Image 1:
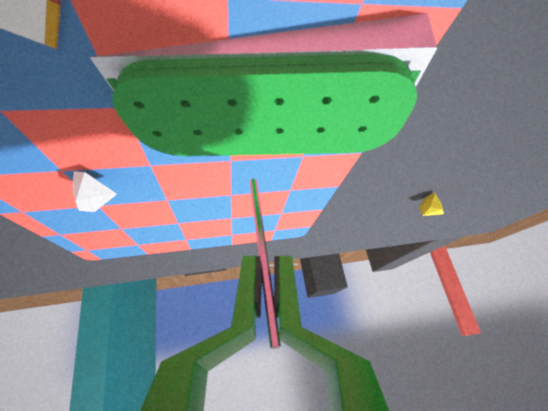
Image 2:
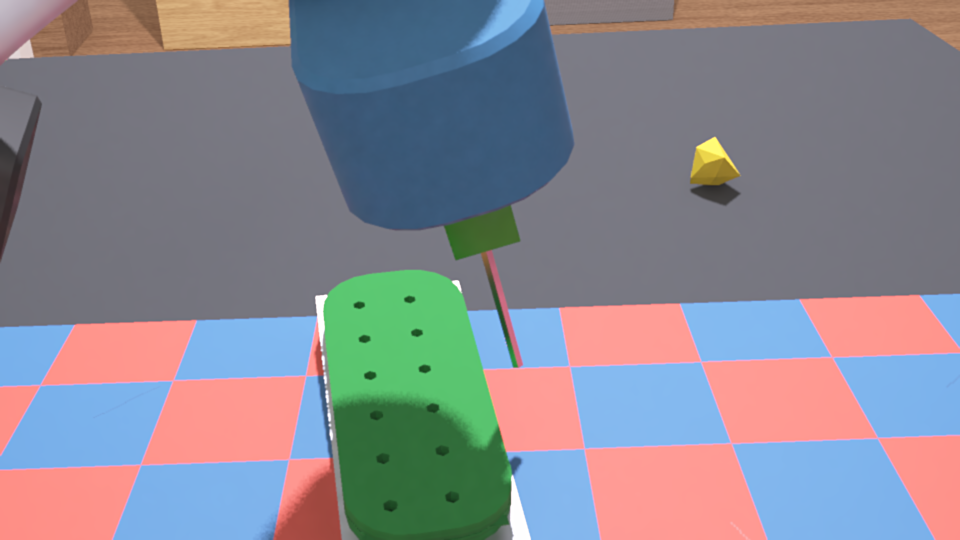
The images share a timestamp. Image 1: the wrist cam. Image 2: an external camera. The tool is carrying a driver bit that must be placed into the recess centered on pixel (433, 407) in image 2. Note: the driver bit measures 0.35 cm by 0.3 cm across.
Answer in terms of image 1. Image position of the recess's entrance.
(238,131)
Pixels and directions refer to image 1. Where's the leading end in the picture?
(253,180)
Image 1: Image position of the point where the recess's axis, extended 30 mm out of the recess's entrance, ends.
(234,199)
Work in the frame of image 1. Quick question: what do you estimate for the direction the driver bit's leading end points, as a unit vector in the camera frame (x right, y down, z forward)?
[-0.14, -0.80, 0.59]
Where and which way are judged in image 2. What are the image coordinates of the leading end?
(517,365)
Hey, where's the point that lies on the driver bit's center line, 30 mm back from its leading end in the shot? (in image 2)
(493,276)
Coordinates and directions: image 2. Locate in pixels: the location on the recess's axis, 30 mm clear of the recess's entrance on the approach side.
(430,325)
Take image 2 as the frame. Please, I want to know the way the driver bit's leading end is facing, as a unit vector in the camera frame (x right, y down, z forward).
[0.24, 0.83, 0.50]
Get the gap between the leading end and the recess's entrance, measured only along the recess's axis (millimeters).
8.6 mm
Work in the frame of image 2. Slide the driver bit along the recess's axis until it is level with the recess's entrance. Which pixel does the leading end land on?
(517,387)
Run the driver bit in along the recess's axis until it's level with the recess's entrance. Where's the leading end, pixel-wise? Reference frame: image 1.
(253,164)
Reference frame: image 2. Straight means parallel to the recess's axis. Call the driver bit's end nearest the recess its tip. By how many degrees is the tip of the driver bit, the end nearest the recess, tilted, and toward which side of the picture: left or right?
14° to the right
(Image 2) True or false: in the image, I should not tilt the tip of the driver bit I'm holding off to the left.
False
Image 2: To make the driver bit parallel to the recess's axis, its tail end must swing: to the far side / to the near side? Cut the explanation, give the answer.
Near side
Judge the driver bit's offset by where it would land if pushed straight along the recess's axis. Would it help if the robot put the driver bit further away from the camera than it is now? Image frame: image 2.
No
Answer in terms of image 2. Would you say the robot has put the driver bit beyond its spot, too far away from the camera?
Yes
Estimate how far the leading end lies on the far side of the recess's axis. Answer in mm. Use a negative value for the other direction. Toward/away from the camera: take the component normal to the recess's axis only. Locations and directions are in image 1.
24.1
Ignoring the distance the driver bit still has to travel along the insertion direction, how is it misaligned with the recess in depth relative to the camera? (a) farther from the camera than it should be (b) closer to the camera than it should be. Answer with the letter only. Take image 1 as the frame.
a
